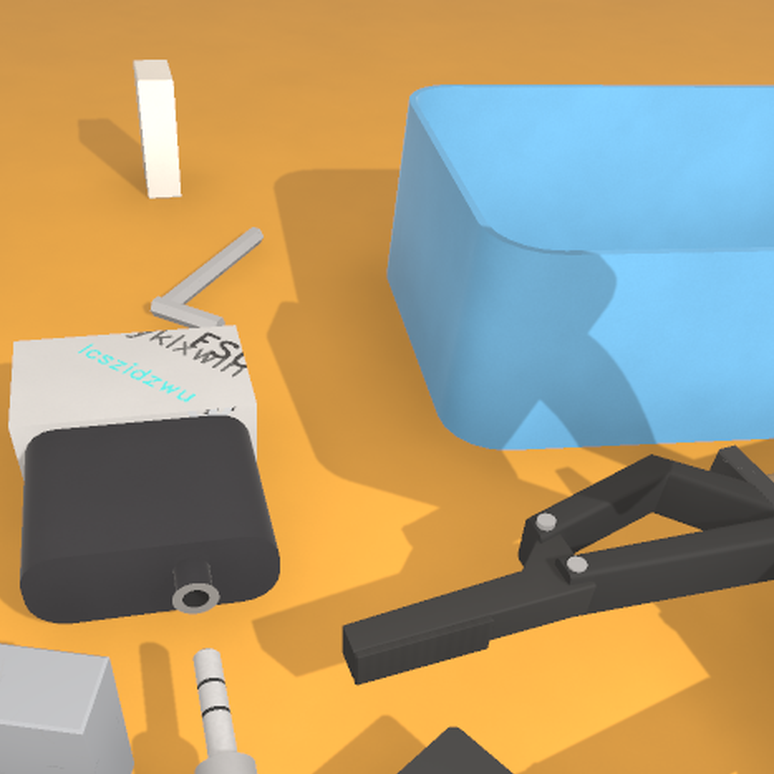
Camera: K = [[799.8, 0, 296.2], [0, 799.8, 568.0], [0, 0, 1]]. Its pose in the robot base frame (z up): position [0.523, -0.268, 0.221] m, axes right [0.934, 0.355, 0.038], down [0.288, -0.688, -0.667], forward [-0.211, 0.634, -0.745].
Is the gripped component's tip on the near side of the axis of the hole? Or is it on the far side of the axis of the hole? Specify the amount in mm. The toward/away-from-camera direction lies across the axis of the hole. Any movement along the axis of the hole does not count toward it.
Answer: 3.0 mm to the near side
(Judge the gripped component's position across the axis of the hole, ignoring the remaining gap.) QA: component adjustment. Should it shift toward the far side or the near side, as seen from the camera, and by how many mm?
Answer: Far side, 3.0 mm
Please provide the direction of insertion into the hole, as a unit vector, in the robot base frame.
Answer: [-0.53, 0.85, 0.00]
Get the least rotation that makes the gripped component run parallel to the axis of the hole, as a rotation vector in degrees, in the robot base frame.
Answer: [0, 0, -1]
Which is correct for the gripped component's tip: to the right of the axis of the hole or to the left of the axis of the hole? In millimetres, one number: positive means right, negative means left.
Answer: +0.5
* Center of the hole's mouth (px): (195, 598)
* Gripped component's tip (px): (206, 653)
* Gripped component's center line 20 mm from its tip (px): (218, 727)
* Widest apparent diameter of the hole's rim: 27 px
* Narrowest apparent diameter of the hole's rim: 17 px
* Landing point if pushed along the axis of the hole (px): (196, 590)
